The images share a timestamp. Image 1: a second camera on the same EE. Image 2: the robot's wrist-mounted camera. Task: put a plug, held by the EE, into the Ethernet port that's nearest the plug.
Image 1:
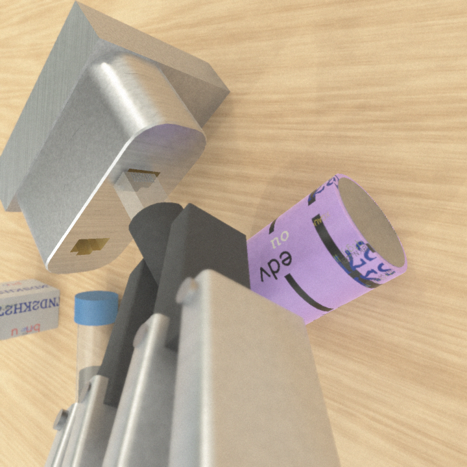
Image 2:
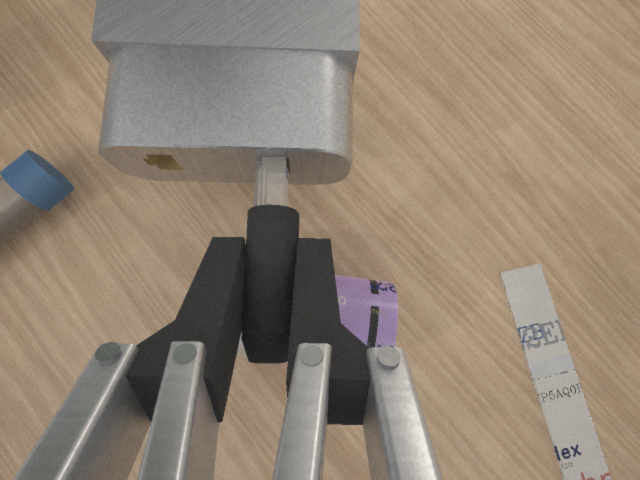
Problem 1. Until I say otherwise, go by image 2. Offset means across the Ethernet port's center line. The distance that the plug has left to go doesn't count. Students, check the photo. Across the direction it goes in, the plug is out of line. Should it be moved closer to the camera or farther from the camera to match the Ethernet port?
Farther
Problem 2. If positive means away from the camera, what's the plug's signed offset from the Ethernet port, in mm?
-1.9 mm
